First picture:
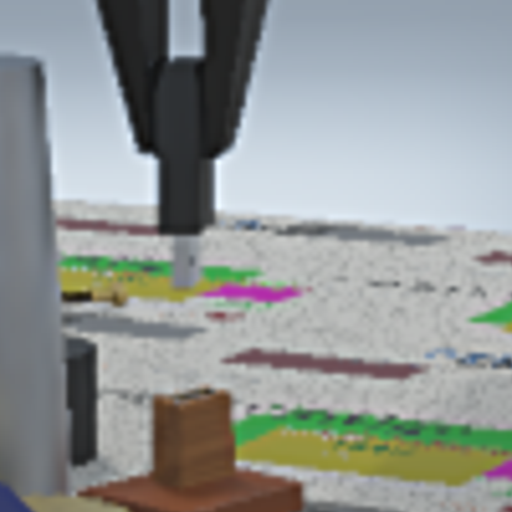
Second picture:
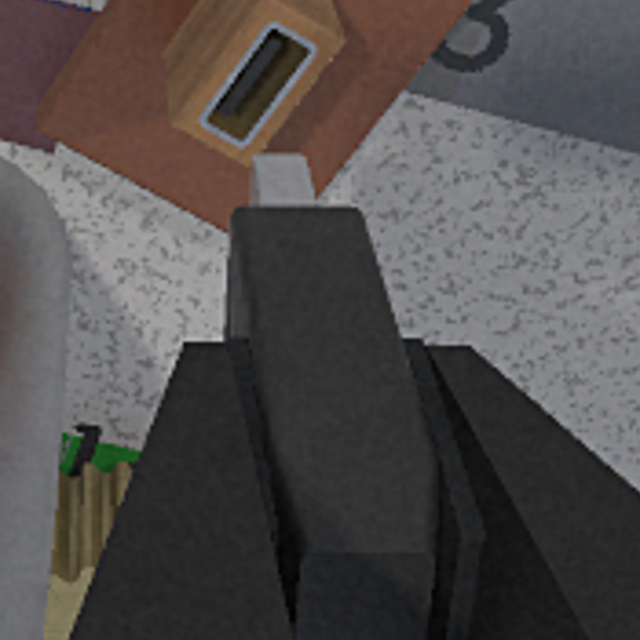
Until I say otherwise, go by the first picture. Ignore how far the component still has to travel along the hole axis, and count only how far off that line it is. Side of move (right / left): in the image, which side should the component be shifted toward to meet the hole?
Right
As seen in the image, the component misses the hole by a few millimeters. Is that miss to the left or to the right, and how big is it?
To the left, 0.9 mm
